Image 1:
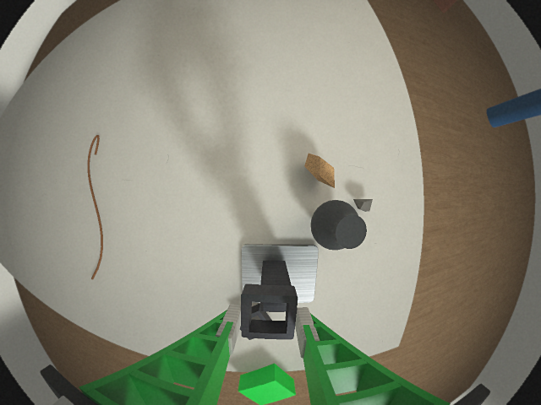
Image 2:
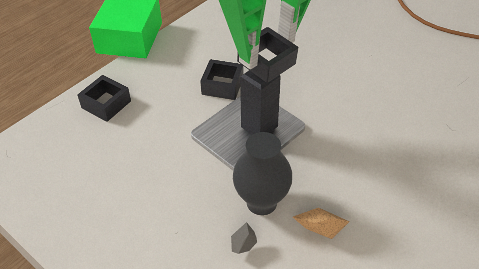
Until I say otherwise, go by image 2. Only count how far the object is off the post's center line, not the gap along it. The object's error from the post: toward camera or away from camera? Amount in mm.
Away from camera, 2 mm.
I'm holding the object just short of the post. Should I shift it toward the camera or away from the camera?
I should shift it toward the camera.
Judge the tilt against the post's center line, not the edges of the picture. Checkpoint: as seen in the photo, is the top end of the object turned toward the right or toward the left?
right
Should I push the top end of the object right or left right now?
Left
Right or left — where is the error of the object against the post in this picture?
Right
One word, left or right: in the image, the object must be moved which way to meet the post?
left
